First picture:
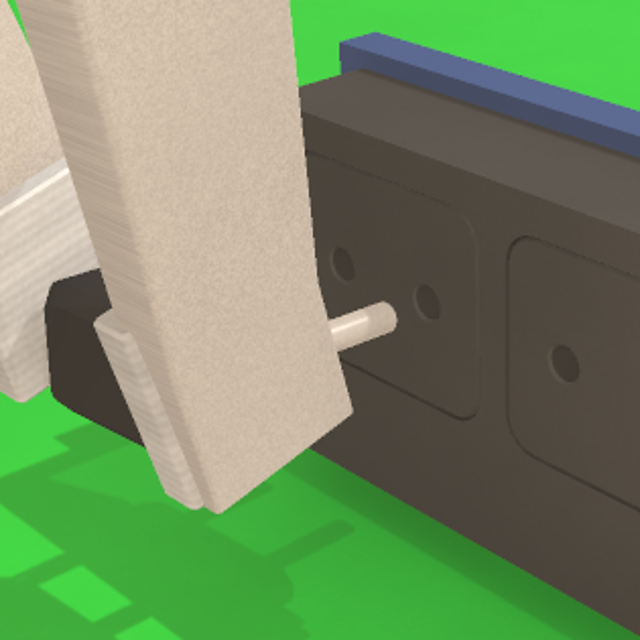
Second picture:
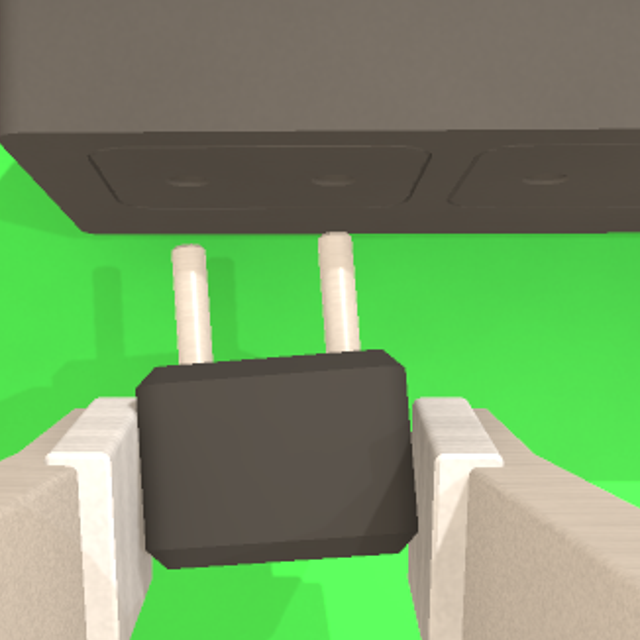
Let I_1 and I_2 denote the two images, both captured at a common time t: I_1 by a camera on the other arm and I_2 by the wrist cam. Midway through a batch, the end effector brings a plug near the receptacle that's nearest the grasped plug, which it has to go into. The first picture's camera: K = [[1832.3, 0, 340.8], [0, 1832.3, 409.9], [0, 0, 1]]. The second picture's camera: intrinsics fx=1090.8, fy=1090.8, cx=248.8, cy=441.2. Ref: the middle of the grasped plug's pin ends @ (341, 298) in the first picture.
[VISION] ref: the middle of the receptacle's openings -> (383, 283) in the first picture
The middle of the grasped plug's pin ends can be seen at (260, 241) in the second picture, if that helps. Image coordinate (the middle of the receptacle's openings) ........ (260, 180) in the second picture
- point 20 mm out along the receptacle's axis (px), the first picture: (274, 325)
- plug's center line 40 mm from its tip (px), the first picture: (118, 377)
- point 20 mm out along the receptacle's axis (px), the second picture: (260, 334)
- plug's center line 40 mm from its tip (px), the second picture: (283, 550)
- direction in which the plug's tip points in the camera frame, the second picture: [-0.07, -0.99, 0.07]
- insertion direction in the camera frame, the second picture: [0.00, -1.00, 0.00]
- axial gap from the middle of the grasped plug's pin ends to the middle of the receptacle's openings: 7.9 mm
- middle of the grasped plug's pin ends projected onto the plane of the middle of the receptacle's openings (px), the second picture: (261, 180)
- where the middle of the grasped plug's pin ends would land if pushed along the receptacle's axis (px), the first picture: (383, 283)

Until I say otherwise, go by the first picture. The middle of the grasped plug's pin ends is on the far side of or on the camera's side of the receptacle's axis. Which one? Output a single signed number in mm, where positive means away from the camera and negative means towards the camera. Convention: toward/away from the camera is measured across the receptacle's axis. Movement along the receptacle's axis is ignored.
-0.1

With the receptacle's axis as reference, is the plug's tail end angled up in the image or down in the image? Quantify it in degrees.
up, 1°

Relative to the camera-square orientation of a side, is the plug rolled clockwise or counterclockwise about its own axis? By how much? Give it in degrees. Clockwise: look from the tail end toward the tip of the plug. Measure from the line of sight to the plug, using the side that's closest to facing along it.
clockwise, 28°

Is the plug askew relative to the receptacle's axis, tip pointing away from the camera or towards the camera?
away

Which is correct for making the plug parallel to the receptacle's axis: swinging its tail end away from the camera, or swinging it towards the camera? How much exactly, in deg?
away, 6°

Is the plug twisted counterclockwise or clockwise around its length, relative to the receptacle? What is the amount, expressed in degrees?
counterclockwise, 1°
